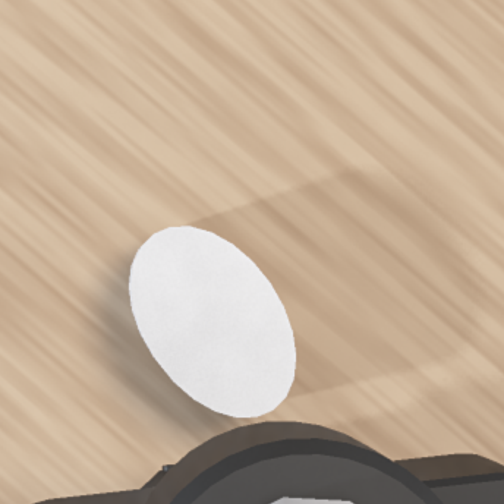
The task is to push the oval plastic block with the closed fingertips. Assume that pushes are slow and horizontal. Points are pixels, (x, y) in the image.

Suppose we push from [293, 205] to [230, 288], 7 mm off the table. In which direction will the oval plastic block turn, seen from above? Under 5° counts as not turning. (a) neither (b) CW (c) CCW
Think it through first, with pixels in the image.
In the image, it goes mostly down.
The center of mass is at [209, 320].
The push's line passes through the center of mass.
Pushing down, through the center of mass, slides it with almost no turn.
Answer: a
